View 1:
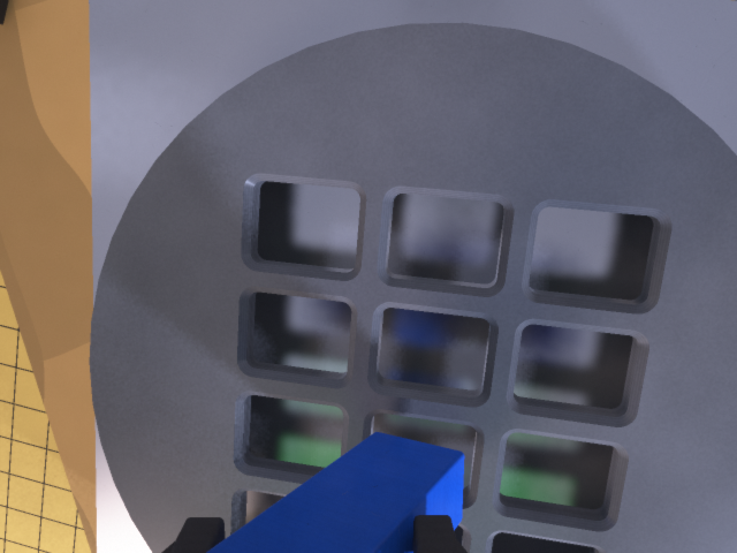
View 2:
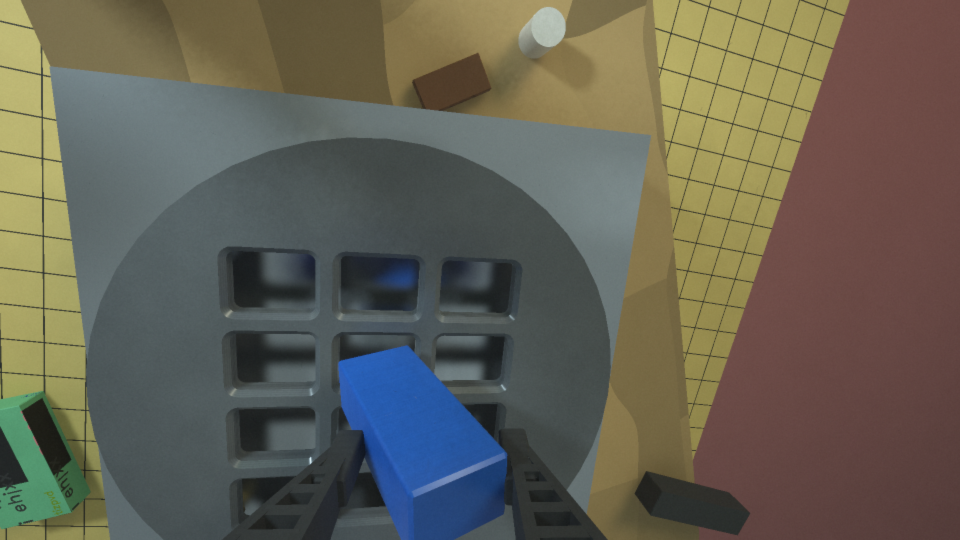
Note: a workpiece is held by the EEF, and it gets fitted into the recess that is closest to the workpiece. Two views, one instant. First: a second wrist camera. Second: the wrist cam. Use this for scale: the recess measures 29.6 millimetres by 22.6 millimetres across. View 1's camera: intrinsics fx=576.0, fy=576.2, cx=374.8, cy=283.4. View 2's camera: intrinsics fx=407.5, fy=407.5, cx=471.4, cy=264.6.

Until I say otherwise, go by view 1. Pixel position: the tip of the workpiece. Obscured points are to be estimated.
[417, 473]
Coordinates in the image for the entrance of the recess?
[420, 459]
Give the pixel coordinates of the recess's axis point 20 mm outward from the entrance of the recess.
[414, 498]
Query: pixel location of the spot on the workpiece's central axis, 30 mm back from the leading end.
[361, 529]
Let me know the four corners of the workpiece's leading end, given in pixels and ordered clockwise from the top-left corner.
[378, 433], [462, 453], [459, 516], [377, 492]
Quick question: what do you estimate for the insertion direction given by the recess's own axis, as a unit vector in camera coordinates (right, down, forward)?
[0.15, -0.19, 0.97]
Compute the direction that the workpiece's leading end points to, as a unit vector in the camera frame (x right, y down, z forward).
[0.48, -0.12, 0.87]
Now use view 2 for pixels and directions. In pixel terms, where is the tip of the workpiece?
[375, 375]
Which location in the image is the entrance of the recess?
[376, 364]
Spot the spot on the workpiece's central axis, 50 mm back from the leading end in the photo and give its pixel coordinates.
[432, 462]
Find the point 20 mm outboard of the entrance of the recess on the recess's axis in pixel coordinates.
[373, 391]
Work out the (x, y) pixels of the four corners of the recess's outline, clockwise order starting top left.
[337, 336], [416, 337], [413, 390], [336, 391]
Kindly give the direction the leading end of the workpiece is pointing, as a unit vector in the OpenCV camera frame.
[-0.50, -0.24, 0.83]
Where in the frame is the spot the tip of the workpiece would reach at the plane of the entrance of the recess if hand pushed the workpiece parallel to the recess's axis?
[376, 364]
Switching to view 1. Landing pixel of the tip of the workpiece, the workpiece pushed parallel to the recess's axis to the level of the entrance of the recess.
[420, 458]
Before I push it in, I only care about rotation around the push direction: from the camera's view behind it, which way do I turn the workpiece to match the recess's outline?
Clockwise
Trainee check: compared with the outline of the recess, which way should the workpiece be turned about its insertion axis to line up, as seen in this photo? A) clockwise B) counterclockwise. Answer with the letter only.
A
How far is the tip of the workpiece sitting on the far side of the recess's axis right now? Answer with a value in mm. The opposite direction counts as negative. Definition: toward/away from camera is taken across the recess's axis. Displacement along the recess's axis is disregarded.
0
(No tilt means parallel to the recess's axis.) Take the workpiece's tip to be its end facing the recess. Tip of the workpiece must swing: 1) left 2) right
1
